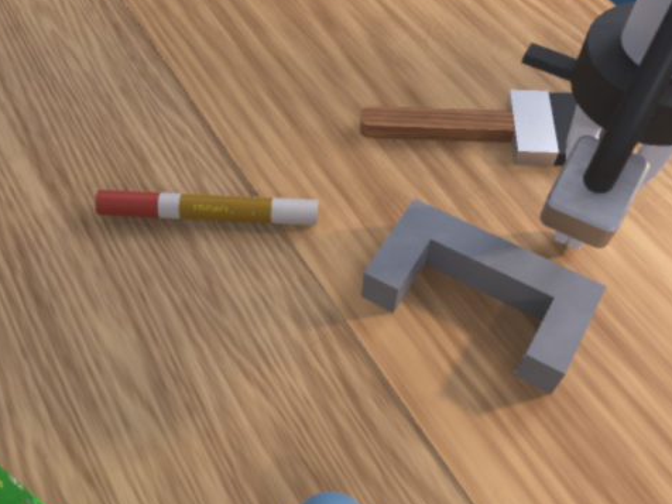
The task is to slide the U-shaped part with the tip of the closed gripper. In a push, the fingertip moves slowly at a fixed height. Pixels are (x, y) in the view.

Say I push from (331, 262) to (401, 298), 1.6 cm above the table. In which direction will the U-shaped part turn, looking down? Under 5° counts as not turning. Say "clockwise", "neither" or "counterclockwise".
counterclockwise
